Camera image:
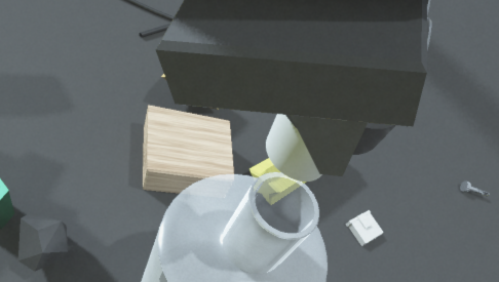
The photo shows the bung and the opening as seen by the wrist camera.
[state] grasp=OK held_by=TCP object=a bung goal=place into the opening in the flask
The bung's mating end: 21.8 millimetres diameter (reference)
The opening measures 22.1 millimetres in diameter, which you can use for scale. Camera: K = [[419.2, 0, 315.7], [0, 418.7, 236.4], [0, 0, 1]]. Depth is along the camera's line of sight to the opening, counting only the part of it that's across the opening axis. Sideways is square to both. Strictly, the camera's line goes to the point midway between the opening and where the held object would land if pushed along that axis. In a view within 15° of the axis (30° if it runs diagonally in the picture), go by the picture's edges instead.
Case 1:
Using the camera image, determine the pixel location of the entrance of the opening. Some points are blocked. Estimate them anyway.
[285, 204]

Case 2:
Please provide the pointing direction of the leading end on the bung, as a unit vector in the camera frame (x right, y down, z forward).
[-0.44, 0.42, 0.79]

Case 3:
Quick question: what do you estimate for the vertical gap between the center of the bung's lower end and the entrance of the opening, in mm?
25.5 mm

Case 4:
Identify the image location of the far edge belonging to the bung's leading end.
[311, 135]

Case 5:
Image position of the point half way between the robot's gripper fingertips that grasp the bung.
[340, 117]

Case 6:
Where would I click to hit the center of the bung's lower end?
[297, 153]

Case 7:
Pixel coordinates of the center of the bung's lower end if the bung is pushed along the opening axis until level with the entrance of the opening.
[266, 196]

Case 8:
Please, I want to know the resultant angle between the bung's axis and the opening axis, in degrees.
0.3°
